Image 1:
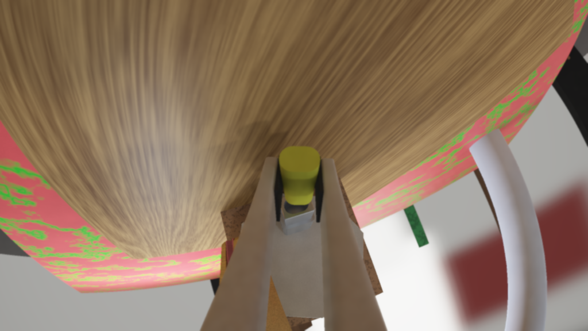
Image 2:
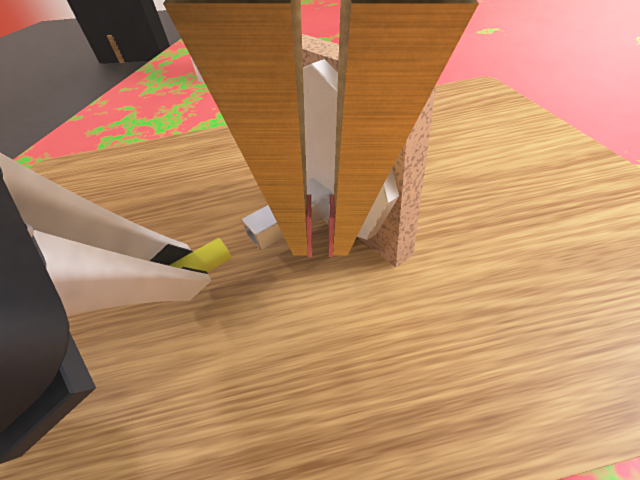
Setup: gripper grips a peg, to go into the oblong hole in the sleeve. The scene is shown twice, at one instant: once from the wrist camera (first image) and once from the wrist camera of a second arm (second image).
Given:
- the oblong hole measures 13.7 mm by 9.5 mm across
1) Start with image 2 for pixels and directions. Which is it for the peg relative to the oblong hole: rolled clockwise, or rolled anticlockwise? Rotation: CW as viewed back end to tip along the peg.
clockwise
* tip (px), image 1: (298, 195)
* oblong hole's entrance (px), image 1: (296, 204)
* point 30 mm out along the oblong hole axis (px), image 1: (297, 186)
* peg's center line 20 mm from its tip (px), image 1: (299, 181)
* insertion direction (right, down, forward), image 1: [-0.01, 0.42, 0.91]
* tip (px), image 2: (225, 247)
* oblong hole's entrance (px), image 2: (250, 234)
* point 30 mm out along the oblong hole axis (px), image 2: (200, 262)
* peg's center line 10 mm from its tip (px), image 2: (208, 257)
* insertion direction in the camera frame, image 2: [0.80, -0.48, 0.37]
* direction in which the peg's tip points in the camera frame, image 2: [0.78, -0.50, 0.38]
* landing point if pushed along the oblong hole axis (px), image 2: (250, 234)
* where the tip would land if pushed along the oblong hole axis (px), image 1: (297, 203)
